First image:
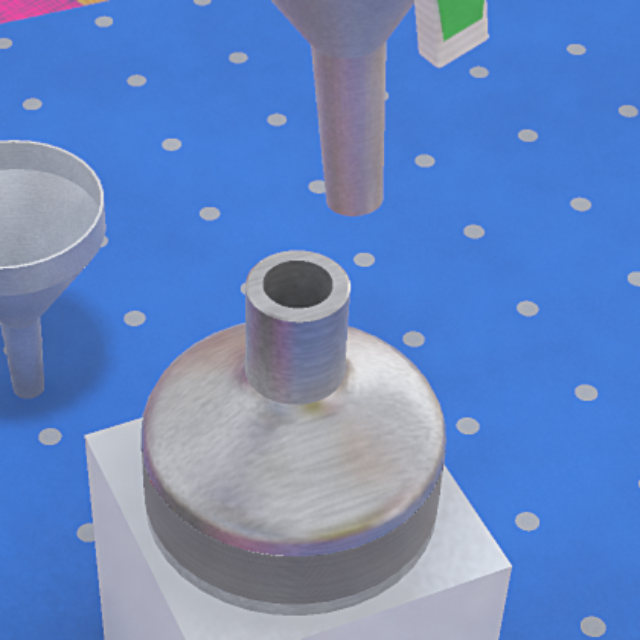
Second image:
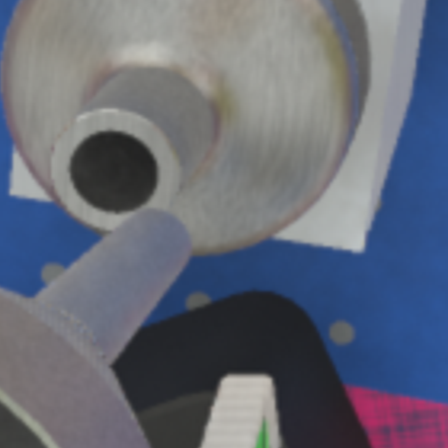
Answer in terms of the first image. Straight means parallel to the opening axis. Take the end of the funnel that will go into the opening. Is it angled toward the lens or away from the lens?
Toward the lens
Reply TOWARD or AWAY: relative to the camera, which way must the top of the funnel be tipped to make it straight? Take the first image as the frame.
TOWARD
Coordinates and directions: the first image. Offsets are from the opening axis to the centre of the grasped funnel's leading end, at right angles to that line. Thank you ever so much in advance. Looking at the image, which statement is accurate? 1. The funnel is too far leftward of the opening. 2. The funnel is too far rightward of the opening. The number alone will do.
2
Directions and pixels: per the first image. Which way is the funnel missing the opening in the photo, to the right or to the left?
It's missing it to the right.
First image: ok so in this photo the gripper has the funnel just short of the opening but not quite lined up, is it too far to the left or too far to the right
too far to the right
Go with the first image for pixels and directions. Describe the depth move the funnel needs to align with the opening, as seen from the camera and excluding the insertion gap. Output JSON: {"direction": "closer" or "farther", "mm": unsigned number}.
{"direction": "farther", "mm": 11}
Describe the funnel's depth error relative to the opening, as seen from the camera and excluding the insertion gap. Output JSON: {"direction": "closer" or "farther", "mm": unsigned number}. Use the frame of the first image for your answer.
{"direction": "closer", "mm": 11}
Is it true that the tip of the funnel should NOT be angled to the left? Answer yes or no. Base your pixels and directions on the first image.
no
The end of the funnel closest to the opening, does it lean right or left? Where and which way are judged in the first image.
It leans right.
